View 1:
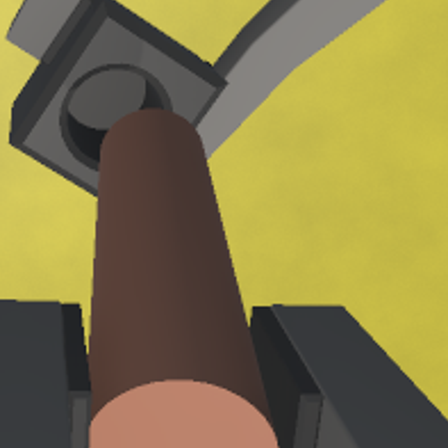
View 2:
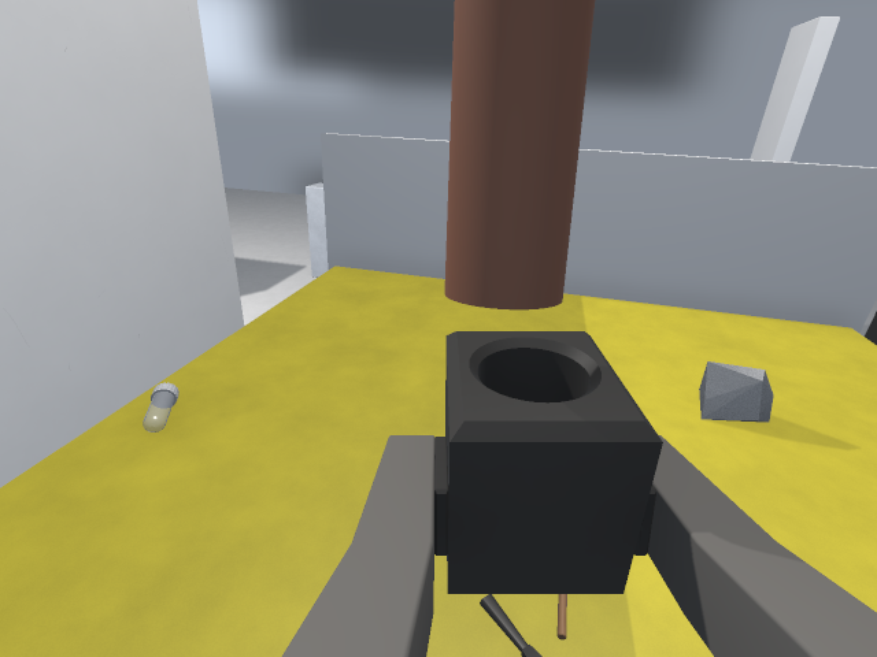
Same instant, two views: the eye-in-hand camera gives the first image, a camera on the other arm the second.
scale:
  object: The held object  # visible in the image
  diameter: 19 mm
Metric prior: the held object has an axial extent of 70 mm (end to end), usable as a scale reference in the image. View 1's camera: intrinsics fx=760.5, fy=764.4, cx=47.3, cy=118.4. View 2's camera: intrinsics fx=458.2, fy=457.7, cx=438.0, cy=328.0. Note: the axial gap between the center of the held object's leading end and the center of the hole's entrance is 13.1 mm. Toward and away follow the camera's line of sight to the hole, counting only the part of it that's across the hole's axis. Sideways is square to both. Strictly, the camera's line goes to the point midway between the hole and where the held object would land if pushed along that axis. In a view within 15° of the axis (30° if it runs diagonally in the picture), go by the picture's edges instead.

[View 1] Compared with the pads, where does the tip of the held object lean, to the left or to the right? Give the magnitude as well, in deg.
6° right
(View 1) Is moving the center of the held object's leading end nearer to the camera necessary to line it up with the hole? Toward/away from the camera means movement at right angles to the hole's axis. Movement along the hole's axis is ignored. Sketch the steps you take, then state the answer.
View 1: tip at (151, 157), hole at (116, 119)
View 2: tip at (502, 295), hole at (533, 365)
Let g be the gap along the axis, d the offset away from view 1's camera, and s the offset to the right in view 1
s ≈ 3.3 mm
In view 1 it looks 8.7 mm out along the axis: 0.29 g + 0.96 d - 0.04 s = 8.7
In view 2 it looks 10.8 mm out along the axis: 0.87 g + 0.16 d - 0.46 s = 10.8
Solving: g = 13.2 mm, d = 5.2 mm
Final answer: Yes
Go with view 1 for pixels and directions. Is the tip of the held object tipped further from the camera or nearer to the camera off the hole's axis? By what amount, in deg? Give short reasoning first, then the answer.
Tip at (151, 157)
50 mm back along its center line: (167, 328)
If it were straight, that would be at (215, 288)
The difference has a component of 21.1 px further from the camera
At about 7.4 px/mm, that's 21.1 / 7.4 = 2.9 mm
Its rear end leans asin(2.9 / 50) = 3° that way, so its tip points nearer to the camera
Final answer: 3° nearer
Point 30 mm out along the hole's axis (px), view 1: (136, 169)
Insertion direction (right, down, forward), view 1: [-0.02, -0.26, 0.96]
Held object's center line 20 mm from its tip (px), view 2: (511, 166)
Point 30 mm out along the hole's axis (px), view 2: (551, 188)
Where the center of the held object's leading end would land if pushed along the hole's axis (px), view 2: (498, 365)
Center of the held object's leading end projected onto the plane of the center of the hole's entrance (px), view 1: (141, 136)
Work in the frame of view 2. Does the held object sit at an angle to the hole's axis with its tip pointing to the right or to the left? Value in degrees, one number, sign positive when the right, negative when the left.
0
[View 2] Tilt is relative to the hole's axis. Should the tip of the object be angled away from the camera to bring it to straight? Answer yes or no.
yes
